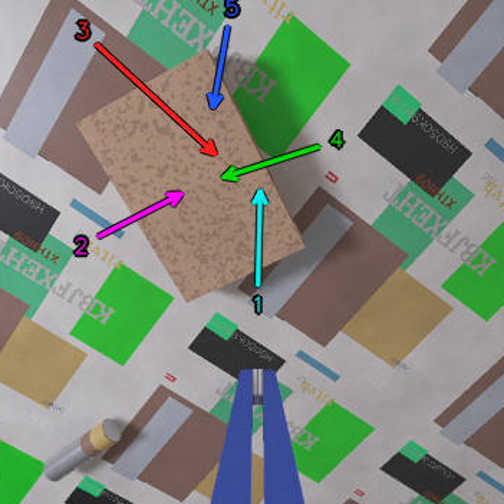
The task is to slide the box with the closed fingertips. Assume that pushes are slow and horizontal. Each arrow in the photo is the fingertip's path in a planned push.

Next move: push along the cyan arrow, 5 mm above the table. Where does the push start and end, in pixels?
From [257, 285] to [260, 191]

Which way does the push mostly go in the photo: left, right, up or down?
up

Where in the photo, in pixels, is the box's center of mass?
[198, 183]

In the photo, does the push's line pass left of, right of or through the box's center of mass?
Right of it

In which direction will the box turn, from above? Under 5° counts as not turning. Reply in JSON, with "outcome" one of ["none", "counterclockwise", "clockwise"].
{"outcome": "counterclockwise"}
